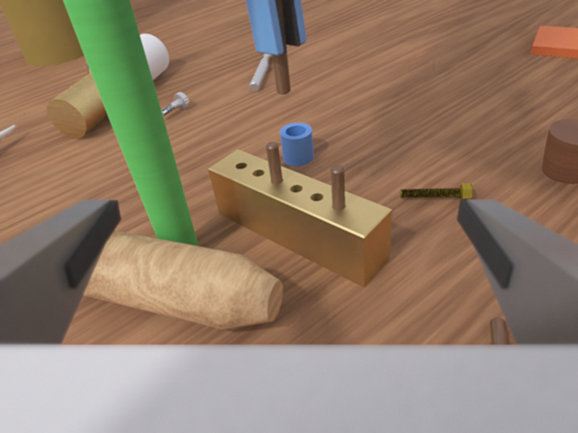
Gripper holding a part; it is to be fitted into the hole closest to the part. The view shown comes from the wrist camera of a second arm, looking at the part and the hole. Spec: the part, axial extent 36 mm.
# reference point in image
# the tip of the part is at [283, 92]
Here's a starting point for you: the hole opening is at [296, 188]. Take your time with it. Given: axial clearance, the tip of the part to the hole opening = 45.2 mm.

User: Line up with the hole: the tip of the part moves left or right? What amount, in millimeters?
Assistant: Right, 0.6 mm
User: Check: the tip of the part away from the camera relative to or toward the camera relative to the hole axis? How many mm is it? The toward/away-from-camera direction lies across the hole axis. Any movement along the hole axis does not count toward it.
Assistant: Toward, 0.5 mm
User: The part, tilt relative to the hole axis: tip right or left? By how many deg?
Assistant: 0°
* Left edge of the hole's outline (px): [289, 189]
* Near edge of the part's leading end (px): [284, 94]
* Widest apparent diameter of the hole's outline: 13 px
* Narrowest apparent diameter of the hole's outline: 8 px
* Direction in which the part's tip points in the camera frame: [0.09, 0.78, 0.62]
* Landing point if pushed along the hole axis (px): [295, 189]
